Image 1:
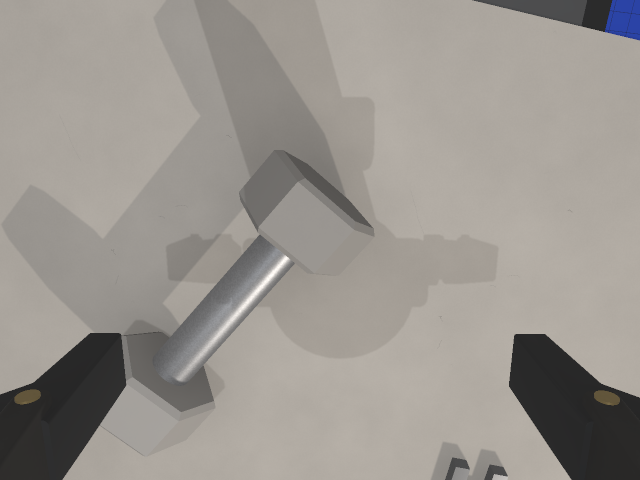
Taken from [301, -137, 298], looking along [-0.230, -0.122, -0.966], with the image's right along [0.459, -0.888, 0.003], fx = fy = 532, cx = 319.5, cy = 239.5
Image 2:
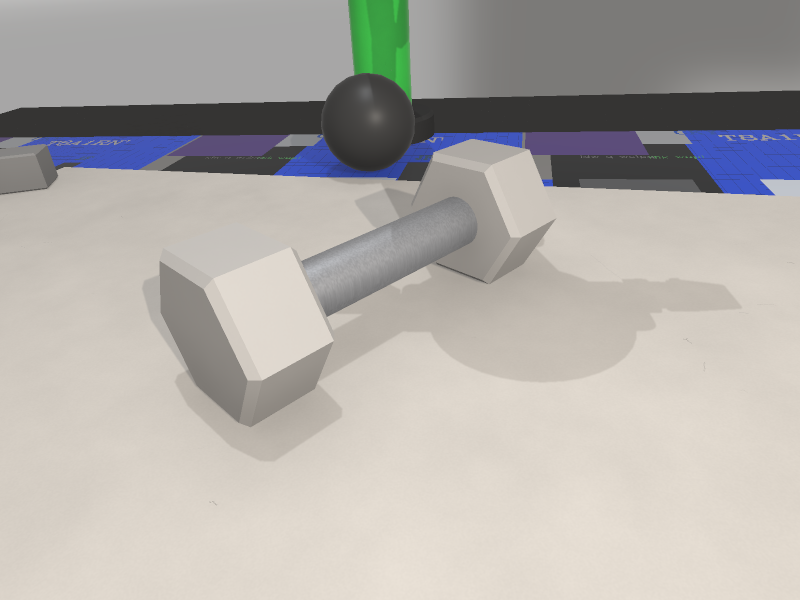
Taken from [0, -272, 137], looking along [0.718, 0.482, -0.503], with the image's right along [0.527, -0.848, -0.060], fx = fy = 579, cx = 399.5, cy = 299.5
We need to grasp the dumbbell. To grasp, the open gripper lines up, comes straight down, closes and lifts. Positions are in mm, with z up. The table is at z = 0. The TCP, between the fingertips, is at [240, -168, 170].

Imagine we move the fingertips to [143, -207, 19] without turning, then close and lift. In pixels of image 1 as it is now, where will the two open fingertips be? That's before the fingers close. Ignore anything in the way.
[215, 398] and [389, 399]

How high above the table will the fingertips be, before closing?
19 mm

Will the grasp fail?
Yes.

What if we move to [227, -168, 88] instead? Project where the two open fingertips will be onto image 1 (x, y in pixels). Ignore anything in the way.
[181, 291] and [426, 291]

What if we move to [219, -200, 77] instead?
[246, 328] and [474, 328]

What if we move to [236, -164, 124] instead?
[155, 303] and [449, 304]

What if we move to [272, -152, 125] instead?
[164, 198] and [476, 199]

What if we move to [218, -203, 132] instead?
[230, 401] and [523, 402]

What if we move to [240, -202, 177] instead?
[236, 426] and [629, 426]
